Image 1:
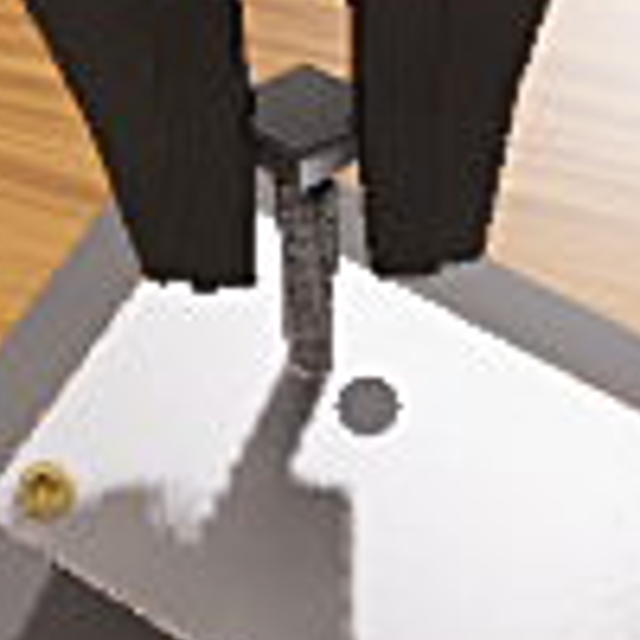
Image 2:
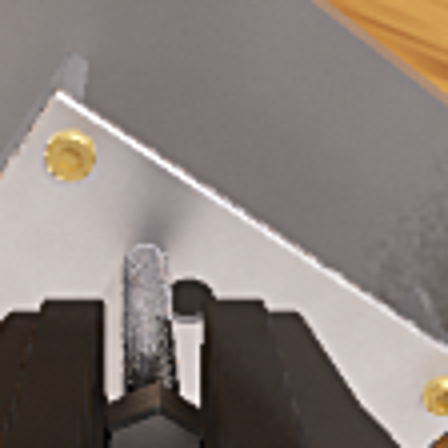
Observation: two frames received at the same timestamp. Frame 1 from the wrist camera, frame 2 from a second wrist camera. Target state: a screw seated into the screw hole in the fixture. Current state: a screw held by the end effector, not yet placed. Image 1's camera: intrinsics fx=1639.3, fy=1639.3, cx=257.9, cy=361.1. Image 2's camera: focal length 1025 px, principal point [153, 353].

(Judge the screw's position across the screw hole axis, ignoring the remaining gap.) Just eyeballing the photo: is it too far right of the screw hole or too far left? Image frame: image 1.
It's too far left.
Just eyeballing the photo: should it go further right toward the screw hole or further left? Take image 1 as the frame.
It should go further right.
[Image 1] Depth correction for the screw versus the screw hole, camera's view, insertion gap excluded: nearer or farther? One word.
nearer
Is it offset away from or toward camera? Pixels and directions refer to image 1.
Away
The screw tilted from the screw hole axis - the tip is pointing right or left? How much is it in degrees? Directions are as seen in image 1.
1.2° left
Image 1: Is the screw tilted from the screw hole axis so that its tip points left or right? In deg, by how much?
1.2° left
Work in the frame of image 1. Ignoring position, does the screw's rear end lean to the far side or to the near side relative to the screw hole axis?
Far side
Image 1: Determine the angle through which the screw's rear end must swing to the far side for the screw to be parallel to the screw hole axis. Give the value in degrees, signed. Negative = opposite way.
-5.5
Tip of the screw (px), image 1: [311, 357]
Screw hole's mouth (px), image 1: [367, 406]
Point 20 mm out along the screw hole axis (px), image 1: [367, 327]
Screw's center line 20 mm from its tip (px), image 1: [308, 256]
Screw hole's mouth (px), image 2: [188, 301]
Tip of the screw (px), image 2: [145, 263]
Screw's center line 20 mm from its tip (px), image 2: [148, 337]
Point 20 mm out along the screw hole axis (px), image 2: [193, 392]
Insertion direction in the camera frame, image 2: [0.00, -0.57, 0.82]
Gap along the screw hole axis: 0 mm
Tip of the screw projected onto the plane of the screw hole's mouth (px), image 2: [145, 262]
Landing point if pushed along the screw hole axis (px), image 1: [311, 359]
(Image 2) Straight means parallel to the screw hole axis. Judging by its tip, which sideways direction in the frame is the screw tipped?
Left
